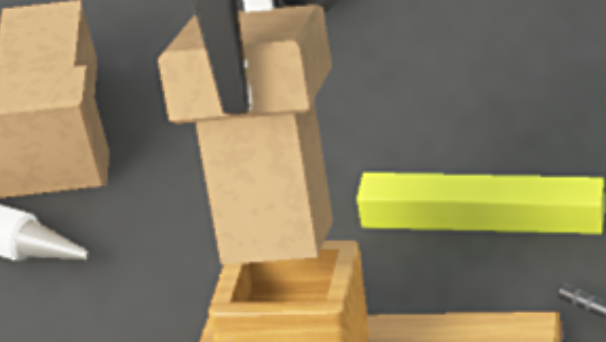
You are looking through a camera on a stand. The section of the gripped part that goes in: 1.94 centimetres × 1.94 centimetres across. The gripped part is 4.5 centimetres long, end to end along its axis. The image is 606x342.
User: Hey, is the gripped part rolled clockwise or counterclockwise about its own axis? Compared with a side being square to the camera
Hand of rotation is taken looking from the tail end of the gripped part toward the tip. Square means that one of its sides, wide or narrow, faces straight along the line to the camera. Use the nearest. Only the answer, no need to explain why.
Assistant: clockwise
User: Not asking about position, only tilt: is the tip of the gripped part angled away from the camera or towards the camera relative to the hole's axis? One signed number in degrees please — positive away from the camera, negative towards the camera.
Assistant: -11
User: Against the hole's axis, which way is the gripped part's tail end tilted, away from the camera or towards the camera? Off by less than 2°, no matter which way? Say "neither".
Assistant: away
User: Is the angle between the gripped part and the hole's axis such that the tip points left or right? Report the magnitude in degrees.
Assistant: right, 1°
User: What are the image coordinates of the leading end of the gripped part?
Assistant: x=278, y=242
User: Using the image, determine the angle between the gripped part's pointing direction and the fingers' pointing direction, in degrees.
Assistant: 0°
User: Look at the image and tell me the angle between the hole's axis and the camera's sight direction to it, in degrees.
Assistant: 58°
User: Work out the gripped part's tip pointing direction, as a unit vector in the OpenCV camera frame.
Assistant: [0.11, 0.93, 0.35]
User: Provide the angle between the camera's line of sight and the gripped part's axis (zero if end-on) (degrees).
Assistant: 69°
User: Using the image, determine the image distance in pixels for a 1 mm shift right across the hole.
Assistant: 4.9
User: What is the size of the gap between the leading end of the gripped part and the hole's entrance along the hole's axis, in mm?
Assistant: 9 mm
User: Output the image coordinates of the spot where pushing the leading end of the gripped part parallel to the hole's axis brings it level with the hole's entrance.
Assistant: x=283, y=278
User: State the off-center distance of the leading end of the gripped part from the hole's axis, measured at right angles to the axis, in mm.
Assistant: 1 mm
